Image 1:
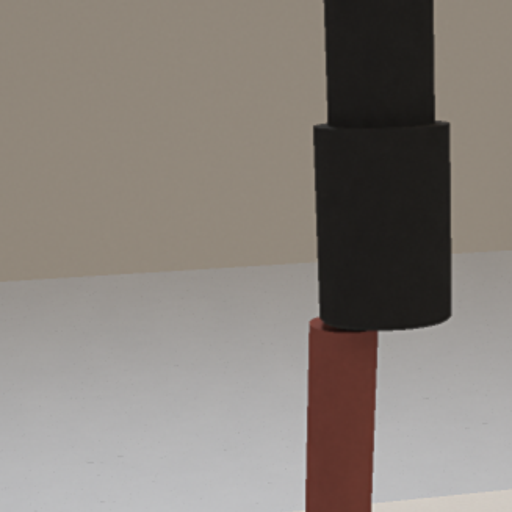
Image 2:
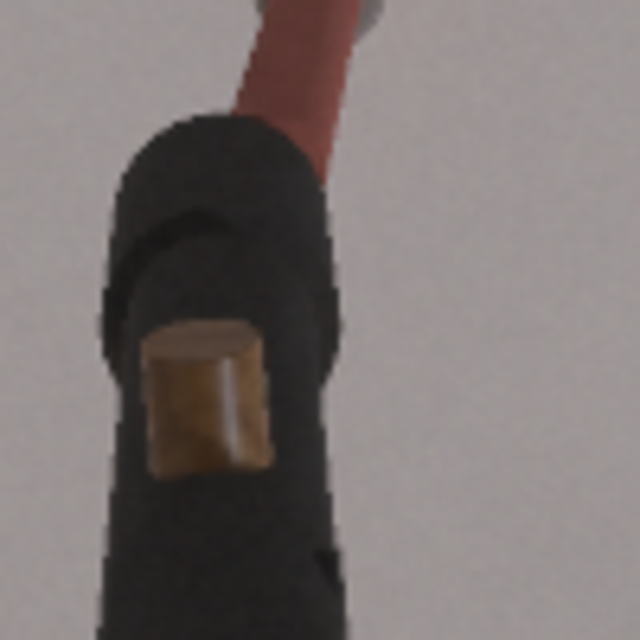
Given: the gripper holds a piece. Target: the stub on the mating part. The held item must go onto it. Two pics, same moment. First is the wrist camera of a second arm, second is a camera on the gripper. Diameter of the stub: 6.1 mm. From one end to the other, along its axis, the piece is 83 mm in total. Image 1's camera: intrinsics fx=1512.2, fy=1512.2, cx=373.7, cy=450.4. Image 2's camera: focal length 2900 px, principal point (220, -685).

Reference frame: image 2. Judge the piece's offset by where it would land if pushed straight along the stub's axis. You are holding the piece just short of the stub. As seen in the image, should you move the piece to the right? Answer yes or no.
Yes

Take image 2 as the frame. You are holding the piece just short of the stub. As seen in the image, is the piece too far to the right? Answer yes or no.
No

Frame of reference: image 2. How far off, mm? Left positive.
1.9 mm

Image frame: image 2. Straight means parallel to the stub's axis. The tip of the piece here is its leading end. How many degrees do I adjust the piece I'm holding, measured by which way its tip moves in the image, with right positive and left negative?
5°

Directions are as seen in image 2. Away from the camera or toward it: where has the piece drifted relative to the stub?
Away from it

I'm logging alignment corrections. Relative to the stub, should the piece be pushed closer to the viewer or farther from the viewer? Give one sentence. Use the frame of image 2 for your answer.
It should be pushed closer to the viewer.

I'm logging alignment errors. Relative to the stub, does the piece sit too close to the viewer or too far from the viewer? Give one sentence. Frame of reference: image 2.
It sits too far from the viewer.
